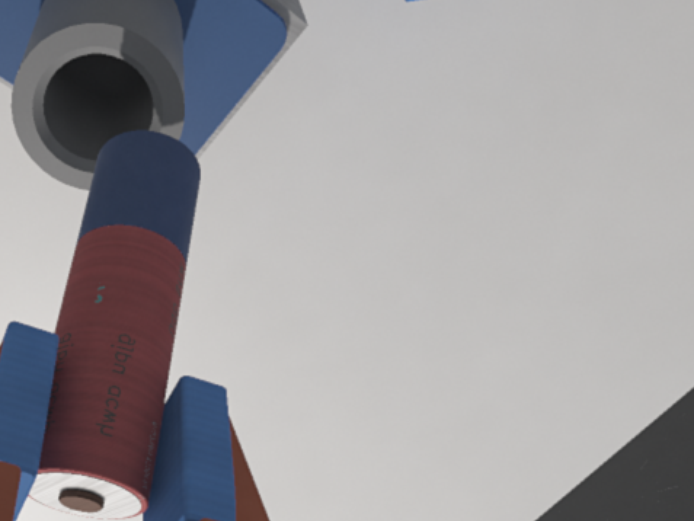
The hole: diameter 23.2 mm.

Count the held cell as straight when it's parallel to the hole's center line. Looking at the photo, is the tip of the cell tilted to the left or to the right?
To the right.
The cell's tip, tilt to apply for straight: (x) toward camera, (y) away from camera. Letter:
y
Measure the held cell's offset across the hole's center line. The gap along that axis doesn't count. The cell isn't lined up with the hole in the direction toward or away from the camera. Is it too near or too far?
Too far
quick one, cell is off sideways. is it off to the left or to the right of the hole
to the right
